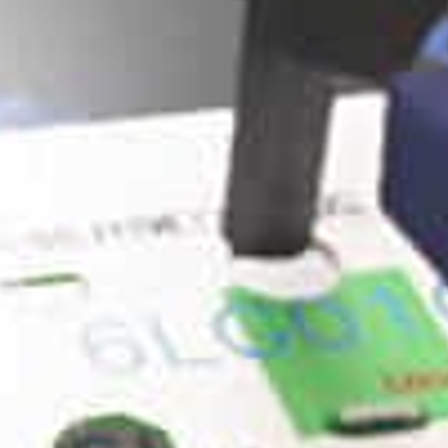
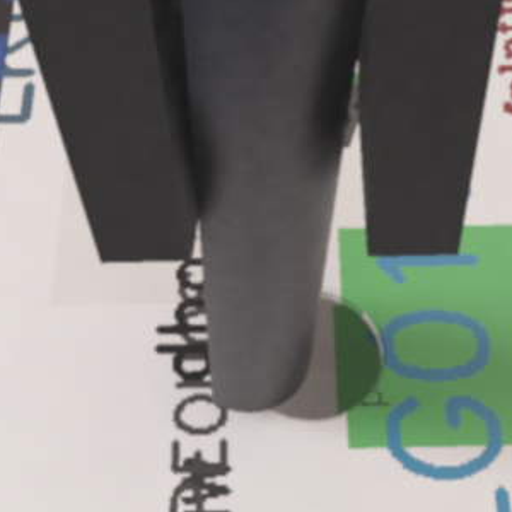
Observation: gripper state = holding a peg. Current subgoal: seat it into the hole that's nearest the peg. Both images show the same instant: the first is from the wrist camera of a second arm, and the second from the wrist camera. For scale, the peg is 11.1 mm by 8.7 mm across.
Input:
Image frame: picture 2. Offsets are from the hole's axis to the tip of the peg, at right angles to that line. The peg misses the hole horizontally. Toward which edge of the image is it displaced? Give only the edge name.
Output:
left
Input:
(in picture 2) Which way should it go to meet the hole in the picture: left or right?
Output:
Right
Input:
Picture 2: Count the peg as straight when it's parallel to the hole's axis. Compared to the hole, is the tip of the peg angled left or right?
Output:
Left.
